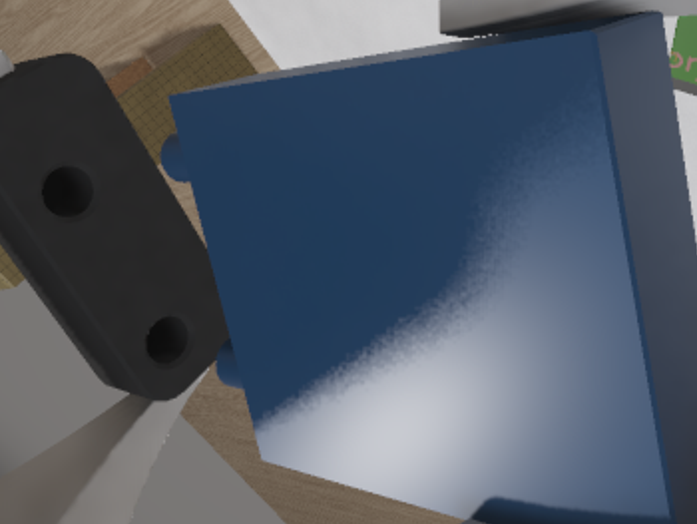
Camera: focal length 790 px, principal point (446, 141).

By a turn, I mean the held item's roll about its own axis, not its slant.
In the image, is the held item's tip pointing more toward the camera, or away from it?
Away

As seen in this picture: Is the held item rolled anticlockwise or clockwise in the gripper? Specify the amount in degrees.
15 deg anticlockwise

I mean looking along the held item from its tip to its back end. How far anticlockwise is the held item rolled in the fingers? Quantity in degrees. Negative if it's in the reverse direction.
-15
